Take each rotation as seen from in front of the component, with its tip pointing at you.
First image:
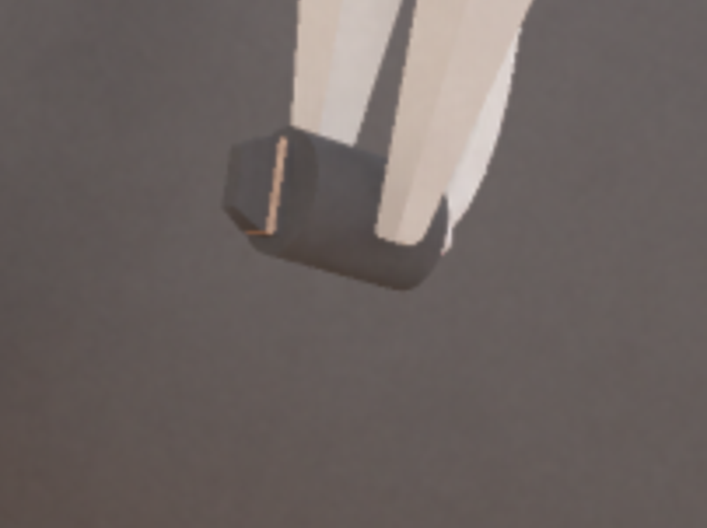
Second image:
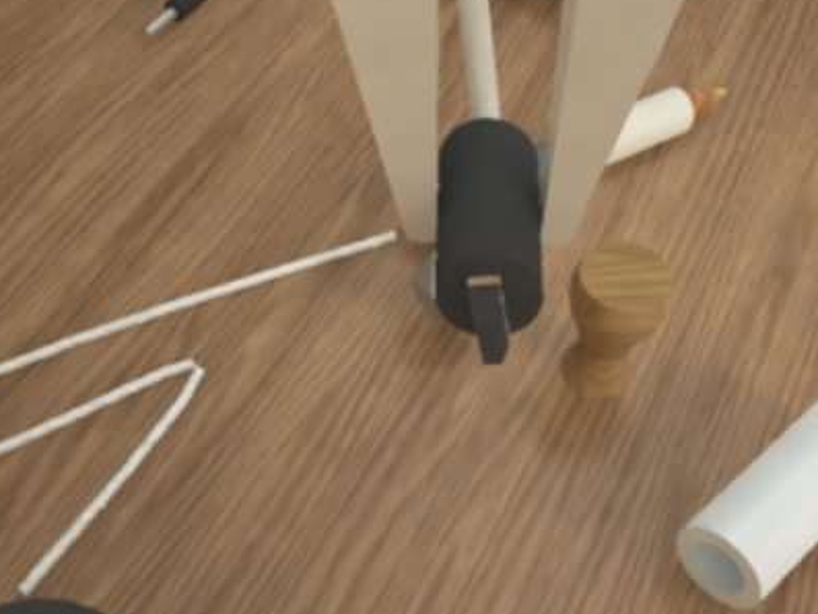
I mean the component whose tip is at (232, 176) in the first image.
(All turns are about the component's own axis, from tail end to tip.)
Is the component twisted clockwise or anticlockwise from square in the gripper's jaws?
anticlockwise
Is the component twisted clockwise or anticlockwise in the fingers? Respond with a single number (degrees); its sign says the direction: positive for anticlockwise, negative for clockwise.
+9.7
